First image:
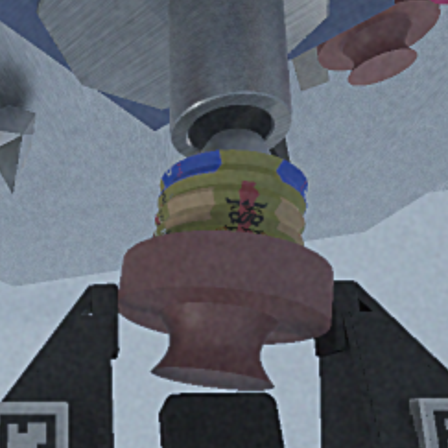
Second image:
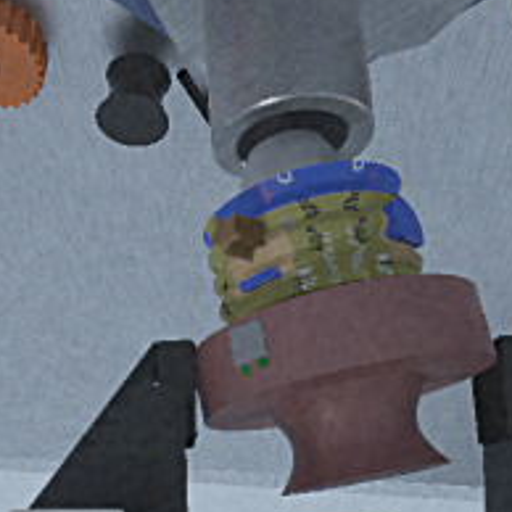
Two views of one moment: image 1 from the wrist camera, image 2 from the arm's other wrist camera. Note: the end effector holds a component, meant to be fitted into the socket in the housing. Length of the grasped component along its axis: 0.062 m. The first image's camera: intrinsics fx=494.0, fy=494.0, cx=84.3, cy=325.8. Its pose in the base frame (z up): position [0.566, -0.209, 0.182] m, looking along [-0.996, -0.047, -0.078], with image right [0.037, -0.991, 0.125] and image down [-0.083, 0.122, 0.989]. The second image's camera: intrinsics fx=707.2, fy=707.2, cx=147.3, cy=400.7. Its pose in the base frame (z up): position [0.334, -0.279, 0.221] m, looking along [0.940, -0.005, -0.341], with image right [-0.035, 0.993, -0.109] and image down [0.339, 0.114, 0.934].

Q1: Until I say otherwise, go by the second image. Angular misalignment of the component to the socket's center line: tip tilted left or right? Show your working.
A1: Tip at x=284, y=152
50 mm back along its center line: x=346, y=409
If it were straight, that would be at x=307, y=413
The difference has a component of 39.8 px right
At about 5.95 px/mm, that's 39.8 / 5.95 = 6.7 mm
Its tail end leans asin(6.7 / 50) = 8° that way, so its tip points left
=> Left
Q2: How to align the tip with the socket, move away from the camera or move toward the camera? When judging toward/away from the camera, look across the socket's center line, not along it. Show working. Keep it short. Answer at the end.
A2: The second image: tip at x=284, y=152, socket at x=292, y=144
The first image: tip at x=235, y=145, socket at x=229, y=132
Let g be the gap along the axis, d the offset away from the second image's camera, and s the offset to the right in the second image
s ≈ -1.5 mm
In the second image it looks 1.1 mm out along the axis: 0.86 g + 0.51 d = 1.1
In the first image it looks 3.3 mm out along the axis: 0.83 g - 0.55 d - 0.04 s = 3.3
Solving: g = 2.5 mm, d = -2.1 mm
=> Away
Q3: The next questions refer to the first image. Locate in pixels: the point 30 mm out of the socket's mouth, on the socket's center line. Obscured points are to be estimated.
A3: x=234, y=240
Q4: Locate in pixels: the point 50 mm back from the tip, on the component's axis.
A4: x=215, y=329
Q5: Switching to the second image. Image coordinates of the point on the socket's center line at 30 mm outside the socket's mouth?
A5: x=305, y=293
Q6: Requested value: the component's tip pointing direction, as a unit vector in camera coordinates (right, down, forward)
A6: [-0.18, -0.96, 0.21]
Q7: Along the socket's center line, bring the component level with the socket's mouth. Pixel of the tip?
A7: x=283, y=139
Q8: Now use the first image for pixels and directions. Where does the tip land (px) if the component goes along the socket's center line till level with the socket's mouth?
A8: x=235, y=136
